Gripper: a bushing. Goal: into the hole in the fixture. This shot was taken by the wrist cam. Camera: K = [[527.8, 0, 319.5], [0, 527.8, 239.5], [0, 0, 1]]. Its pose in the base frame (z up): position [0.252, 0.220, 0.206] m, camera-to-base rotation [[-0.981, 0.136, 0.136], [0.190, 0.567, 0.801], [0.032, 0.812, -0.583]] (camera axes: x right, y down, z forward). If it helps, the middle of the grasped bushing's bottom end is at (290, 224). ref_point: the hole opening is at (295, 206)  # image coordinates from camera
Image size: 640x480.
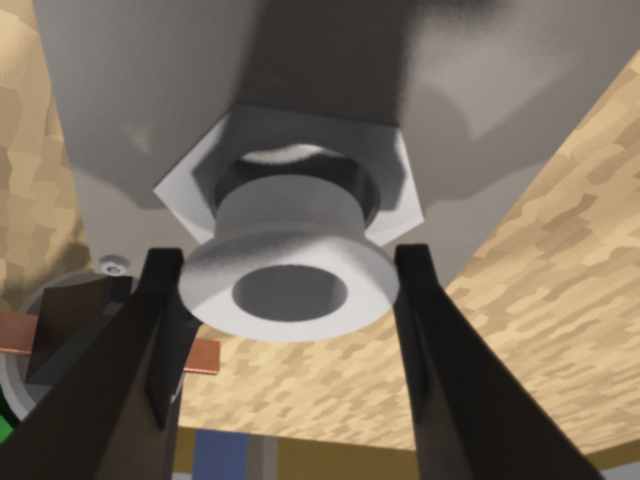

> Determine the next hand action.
It's lined up and straight, so slide it straight in.
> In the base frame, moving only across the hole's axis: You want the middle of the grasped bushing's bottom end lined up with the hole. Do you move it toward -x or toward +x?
-x
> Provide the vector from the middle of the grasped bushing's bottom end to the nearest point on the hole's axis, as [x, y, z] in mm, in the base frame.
[-1.2, -0.4, 0.0]
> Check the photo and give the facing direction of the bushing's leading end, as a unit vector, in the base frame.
[0.00, 0.00, -1.00]
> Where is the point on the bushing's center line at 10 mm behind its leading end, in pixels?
(290, 263)
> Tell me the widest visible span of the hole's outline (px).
161 px
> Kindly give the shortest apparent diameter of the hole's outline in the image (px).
103 px
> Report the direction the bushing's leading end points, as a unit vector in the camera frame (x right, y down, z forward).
[-0.03, -0.81, 0.58]
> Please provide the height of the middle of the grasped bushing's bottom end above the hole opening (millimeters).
4.6 mm
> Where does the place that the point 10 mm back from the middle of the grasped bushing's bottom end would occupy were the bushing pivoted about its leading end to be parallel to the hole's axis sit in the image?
(290, 263)
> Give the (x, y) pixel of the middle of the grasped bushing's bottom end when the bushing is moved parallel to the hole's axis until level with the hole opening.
(290, 208)
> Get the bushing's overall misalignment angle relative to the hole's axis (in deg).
0.0 degrees
